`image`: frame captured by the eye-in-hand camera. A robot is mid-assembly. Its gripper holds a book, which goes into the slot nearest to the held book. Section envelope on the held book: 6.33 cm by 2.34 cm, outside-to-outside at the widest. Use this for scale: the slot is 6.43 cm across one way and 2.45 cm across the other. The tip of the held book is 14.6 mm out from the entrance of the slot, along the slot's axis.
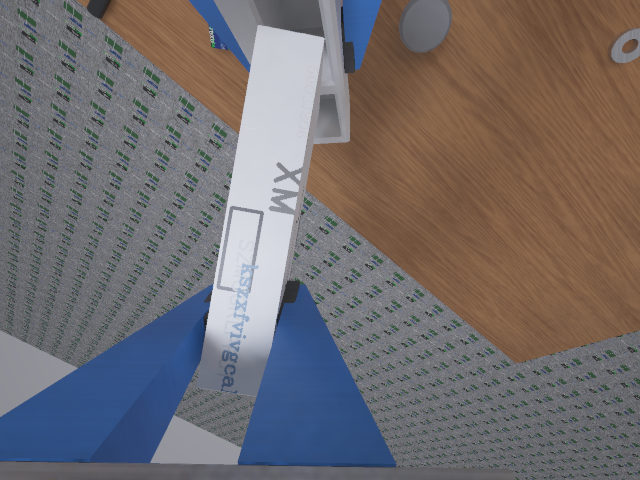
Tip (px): (295, 76)
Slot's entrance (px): (298, 45)
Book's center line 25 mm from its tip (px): (286, 131)
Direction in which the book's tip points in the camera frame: [0.17, -0.99, -0.01]
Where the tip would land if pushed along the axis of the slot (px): (295, 45)
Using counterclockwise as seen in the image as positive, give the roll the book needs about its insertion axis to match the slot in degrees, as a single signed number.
10
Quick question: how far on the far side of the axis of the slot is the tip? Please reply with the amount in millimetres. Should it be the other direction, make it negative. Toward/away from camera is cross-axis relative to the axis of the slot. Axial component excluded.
0
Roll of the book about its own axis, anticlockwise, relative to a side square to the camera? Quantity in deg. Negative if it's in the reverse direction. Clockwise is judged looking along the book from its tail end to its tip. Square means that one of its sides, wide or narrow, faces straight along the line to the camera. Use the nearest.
7
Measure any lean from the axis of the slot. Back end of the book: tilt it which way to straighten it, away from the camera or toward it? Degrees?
Toward the camera, 5°
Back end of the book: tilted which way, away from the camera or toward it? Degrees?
Away from the camera, 5°
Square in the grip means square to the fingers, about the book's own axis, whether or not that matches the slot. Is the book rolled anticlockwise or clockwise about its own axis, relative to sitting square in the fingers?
Clockwise
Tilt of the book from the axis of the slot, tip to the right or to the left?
Right
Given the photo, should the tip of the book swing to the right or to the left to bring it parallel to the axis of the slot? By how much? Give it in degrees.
10° left
